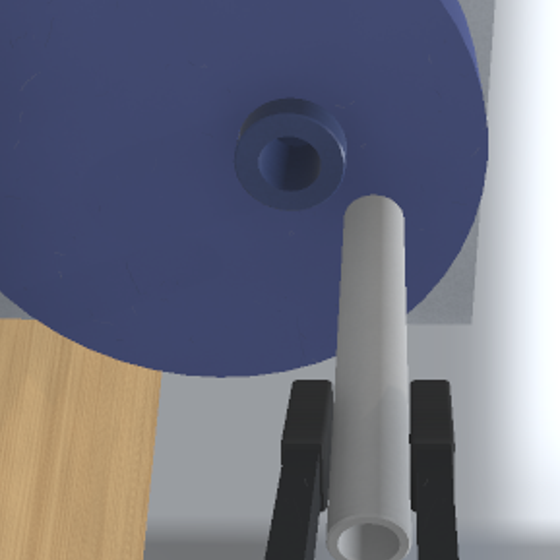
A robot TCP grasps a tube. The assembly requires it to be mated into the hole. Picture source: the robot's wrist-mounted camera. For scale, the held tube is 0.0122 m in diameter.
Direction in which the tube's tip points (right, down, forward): [-0.01, -0.55, 0.84]
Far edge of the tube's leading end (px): [371, 244]
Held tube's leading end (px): [373, 220]
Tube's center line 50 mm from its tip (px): [371, 389]
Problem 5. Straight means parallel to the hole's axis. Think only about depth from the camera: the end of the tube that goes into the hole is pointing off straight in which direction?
Toward the camera
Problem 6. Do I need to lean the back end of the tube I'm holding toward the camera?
Yes.
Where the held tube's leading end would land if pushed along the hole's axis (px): [373, 216]
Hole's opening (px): [289, 164]
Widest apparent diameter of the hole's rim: 63 px
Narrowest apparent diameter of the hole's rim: 54 px
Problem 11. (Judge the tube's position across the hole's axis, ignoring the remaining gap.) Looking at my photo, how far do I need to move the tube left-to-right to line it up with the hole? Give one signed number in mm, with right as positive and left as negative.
-17.8 mm
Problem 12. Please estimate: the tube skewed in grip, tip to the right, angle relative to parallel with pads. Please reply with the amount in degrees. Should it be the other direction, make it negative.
-0.8
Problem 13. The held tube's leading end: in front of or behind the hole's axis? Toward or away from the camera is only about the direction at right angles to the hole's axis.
Behind
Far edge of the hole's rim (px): [288, 191]
